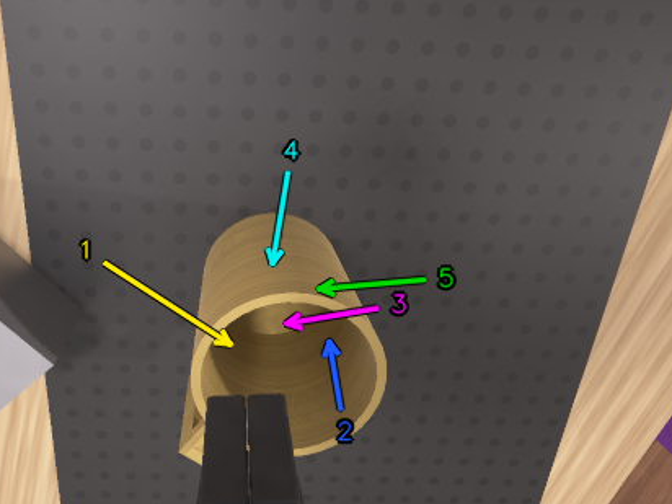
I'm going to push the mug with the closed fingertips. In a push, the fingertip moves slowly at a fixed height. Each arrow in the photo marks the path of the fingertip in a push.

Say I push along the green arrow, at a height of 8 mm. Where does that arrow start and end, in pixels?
From (423, 279) to (319, 288)

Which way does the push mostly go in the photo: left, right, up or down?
left

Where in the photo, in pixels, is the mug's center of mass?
(268, 322)

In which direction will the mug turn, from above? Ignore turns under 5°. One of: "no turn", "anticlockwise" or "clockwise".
no turn
